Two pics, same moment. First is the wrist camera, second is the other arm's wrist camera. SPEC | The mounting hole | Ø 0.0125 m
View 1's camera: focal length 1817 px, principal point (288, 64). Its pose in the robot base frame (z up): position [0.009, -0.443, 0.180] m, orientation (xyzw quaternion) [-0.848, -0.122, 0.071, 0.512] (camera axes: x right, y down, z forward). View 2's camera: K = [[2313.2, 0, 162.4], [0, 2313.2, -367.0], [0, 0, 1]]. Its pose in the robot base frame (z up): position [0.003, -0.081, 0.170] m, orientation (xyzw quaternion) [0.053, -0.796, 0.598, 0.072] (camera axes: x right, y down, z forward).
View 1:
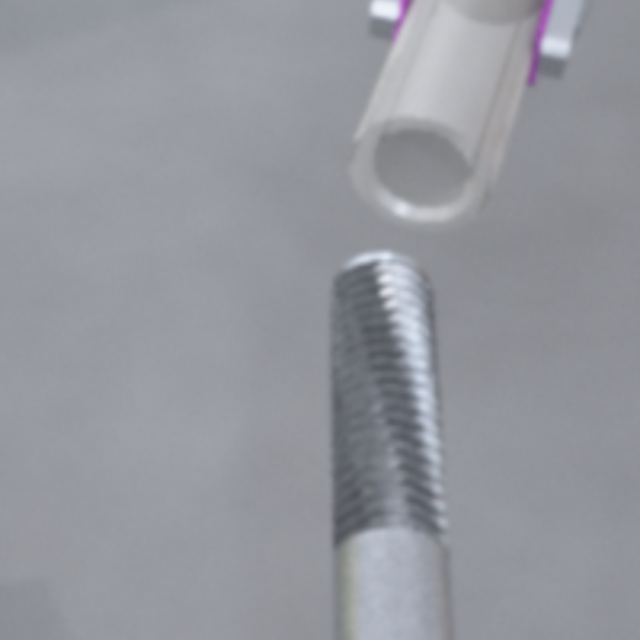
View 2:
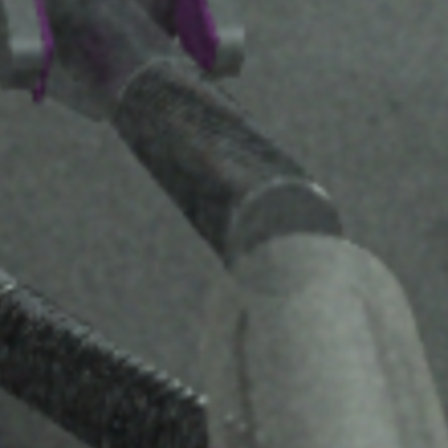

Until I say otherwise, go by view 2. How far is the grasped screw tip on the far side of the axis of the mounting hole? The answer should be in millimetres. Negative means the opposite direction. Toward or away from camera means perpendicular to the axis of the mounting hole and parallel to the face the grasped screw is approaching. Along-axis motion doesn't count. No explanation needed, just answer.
0.0
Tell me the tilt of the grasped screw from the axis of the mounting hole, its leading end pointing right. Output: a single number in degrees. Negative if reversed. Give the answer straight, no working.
+15
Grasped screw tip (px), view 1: (381, 286)
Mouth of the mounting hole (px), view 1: (419, 175)
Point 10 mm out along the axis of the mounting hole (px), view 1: (401, 227)
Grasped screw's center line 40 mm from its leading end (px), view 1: (391, 579)
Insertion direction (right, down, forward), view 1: [0.28, -0.57, 0.77]
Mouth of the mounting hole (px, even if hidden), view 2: (306, 335)
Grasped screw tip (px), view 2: (285, 239)
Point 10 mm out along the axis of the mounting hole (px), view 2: (296, 286)
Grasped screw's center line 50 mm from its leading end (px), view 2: (135, 74)
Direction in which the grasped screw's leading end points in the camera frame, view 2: [0.29, 0.13, -0.95]
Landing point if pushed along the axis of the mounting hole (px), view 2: (304, 335)
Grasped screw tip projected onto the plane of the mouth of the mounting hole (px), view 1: (420, 175)
